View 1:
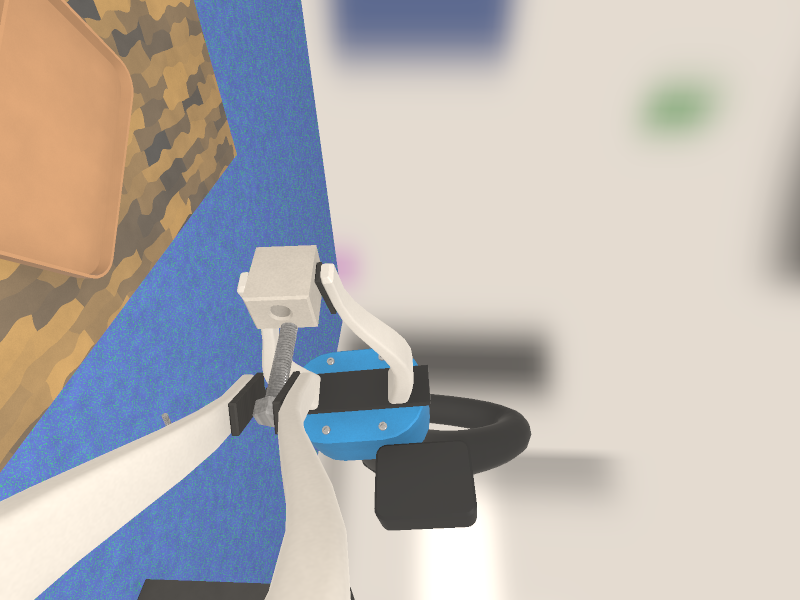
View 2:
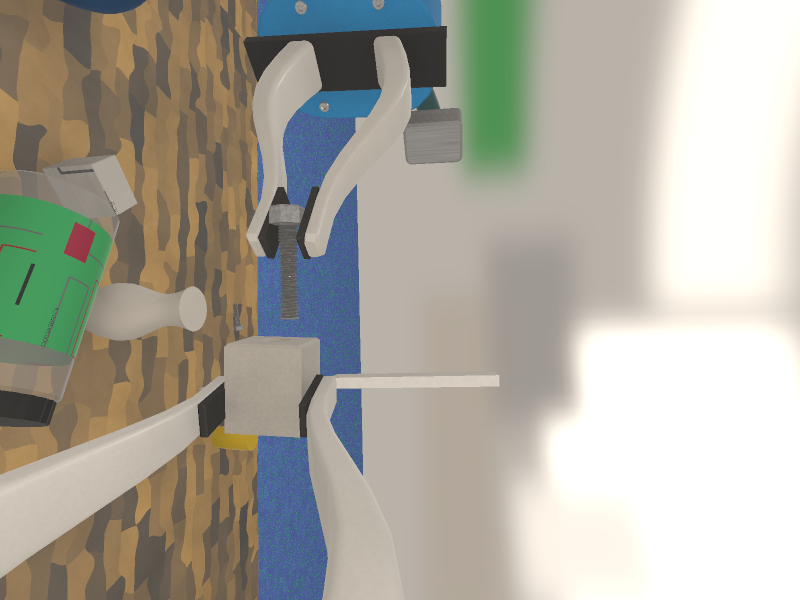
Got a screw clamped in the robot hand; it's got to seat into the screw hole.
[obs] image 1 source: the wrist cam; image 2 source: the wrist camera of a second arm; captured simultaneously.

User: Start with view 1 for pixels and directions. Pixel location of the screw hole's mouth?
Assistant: [280, 313]
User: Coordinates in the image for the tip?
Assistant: [289, 327]
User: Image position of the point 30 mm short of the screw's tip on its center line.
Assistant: [273, 408]
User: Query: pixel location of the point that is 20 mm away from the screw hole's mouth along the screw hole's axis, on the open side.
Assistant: [270, 361]
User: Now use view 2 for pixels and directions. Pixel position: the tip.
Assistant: [289, 318]
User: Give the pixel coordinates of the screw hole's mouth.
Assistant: [275, 339]
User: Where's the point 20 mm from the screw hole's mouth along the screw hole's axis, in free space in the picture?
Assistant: [275, 274]
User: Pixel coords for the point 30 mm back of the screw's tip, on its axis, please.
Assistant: [287, 220]
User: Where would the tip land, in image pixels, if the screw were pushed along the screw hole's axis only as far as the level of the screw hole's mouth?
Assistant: [289, 340]
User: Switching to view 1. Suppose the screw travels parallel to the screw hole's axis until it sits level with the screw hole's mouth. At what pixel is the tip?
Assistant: [292, 311]
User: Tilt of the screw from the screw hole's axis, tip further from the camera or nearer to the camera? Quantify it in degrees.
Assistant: 0°
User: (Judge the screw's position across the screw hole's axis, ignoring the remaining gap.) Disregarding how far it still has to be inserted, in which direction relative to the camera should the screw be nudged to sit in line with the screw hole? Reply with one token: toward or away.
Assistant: away
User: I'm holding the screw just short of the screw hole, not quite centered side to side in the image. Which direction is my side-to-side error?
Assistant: Rightward.
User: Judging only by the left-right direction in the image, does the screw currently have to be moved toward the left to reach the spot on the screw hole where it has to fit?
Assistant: Yes
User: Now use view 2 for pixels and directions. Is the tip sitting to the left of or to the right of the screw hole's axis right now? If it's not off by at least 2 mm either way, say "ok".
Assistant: Right
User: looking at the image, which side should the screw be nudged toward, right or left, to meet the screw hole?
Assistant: left
